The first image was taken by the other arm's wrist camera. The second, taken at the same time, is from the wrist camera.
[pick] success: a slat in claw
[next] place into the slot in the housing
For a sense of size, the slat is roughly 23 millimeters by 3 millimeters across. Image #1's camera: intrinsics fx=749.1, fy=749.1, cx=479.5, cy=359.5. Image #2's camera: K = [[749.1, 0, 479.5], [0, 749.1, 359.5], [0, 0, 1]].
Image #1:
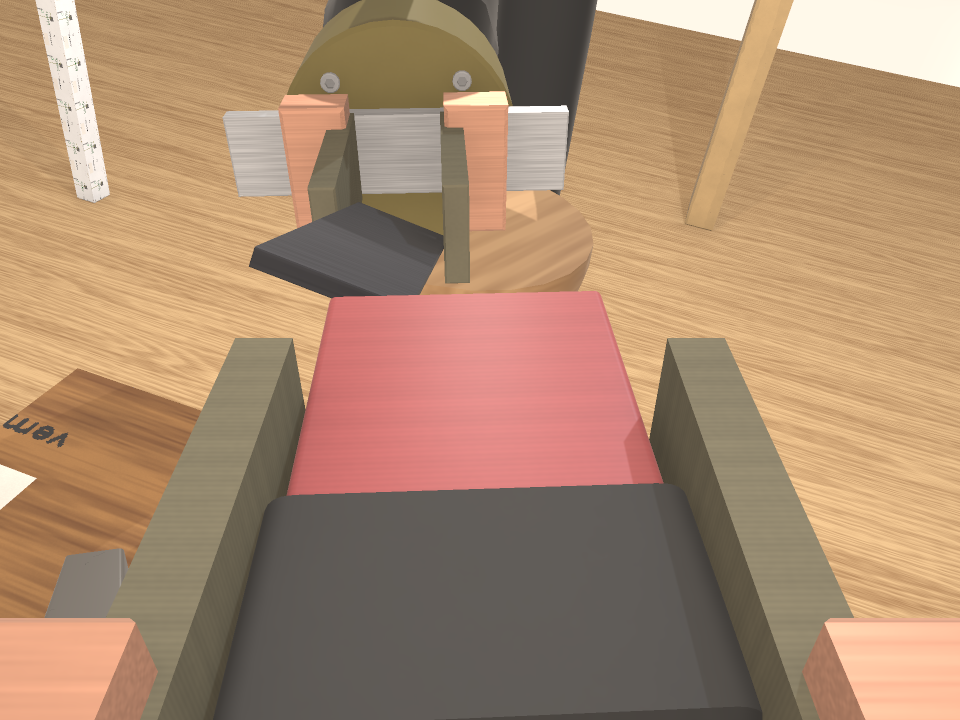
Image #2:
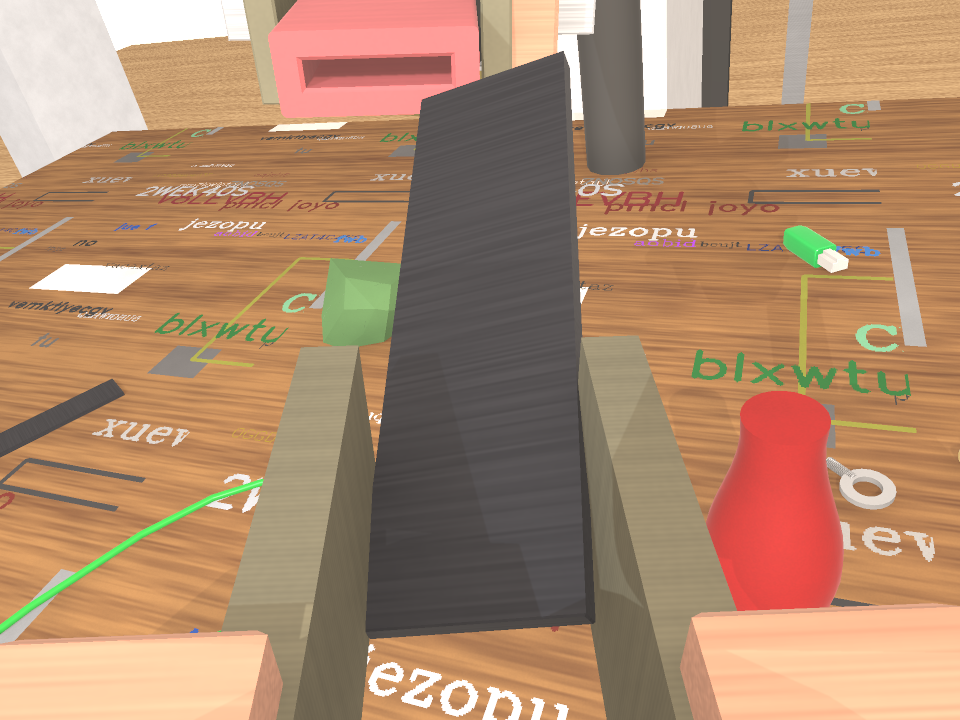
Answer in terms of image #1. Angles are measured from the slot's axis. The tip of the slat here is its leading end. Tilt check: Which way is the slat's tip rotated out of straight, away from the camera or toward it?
The tip is rotated 19° toward the camera.

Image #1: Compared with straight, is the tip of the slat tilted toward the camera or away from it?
The tip is tilted 19° toward the camera.

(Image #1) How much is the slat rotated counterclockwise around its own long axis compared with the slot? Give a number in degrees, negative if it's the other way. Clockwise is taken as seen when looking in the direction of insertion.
+22

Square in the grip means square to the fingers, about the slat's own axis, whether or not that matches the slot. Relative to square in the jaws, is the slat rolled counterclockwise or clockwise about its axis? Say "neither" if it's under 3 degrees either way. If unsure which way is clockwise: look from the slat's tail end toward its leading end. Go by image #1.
counterclockwise

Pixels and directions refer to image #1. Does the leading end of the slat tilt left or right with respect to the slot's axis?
left

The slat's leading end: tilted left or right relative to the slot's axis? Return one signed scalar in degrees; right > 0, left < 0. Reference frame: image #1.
-7
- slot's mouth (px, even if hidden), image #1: (466, 339)
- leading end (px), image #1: (329, 287)
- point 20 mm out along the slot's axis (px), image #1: (462, 264)
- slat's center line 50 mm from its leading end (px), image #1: (383, 241)
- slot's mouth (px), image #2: (377, 73)
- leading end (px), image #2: (493, 83)
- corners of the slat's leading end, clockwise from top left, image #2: (421, 98), (563, 49), (569, 66), (430, 113)
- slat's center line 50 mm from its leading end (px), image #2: (481, 356)
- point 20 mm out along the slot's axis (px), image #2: (365, 112)
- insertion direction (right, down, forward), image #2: [-0.02, -0.59, 0.81]
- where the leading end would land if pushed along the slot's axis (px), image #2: (491, 61)
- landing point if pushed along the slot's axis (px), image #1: (318, 335)

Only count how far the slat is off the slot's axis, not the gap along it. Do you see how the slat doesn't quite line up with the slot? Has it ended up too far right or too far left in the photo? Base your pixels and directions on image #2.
It's ended up too far right.

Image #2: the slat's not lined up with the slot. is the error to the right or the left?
to the right

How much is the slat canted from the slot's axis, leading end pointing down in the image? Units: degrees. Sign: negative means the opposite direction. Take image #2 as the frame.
-20

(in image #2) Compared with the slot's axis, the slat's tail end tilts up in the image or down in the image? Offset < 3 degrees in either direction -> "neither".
down
